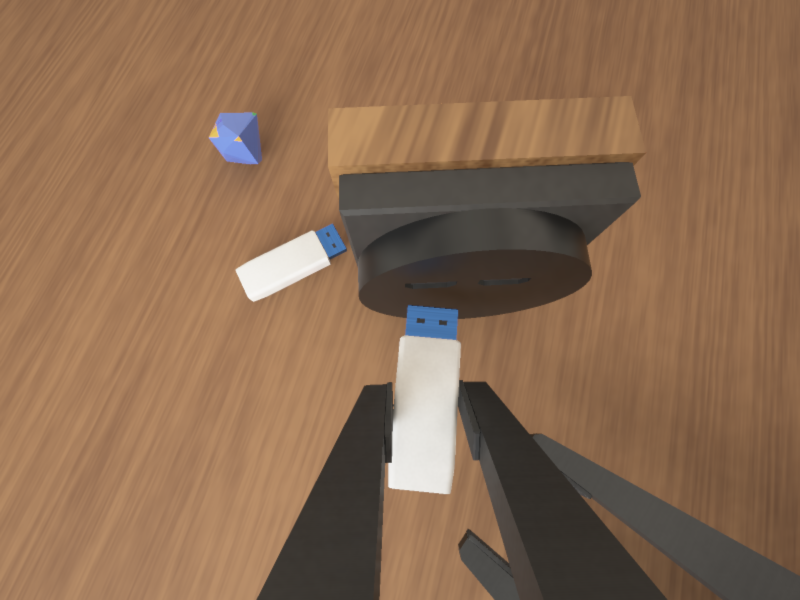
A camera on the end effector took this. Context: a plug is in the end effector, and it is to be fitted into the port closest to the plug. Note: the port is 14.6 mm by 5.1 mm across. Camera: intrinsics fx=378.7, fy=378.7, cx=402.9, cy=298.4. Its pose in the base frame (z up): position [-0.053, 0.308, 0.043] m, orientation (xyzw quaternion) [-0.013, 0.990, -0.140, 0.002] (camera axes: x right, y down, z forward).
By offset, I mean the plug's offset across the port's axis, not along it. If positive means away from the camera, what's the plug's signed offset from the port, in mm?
+1.8 mm
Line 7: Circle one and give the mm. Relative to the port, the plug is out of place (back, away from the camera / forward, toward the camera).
Back, away from the camera, 1.8 mm
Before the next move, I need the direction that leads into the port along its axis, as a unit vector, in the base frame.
[0.08, -1.00, 0.00]
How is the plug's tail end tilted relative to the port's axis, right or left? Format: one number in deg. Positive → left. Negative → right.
+8
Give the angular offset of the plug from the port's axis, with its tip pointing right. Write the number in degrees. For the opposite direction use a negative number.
+8
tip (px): (432, 308)
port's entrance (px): (430, 285)
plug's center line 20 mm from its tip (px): (427, 380)
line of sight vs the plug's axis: 75 deg
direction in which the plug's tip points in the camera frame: [0.09, -0.96, 0.27]
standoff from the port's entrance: 6.4 mm
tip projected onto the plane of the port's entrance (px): (430, 287)
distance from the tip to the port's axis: 1.8 mm
